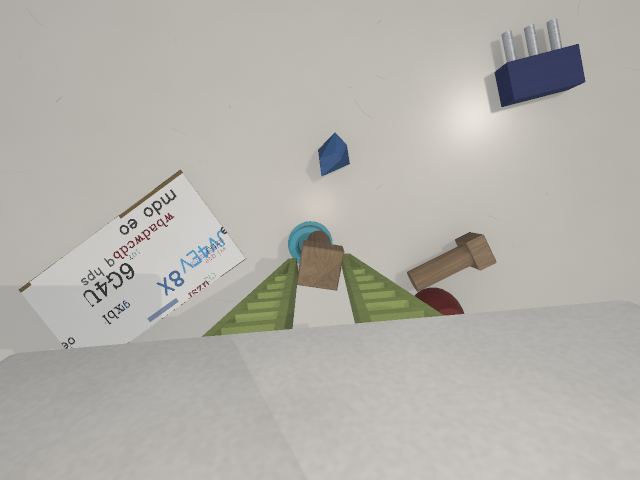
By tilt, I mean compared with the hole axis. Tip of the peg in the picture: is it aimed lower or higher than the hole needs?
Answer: higher
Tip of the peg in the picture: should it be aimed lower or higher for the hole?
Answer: lower
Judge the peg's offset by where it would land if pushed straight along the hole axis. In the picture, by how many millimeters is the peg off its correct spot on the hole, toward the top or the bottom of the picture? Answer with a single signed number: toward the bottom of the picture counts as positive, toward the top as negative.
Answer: -2.5 mm
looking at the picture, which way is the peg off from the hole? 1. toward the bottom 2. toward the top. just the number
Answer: 2
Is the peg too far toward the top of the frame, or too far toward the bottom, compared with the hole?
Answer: Too far toward the top
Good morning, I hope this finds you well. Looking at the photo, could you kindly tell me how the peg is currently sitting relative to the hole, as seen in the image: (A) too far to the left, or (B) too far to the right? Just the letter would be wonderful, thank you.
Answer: B
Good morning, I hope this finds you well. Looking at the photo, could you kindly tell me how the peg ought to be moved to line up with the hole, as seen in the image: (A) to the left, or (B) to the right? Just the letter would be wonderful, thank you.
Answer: A
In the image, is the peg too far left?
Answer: No
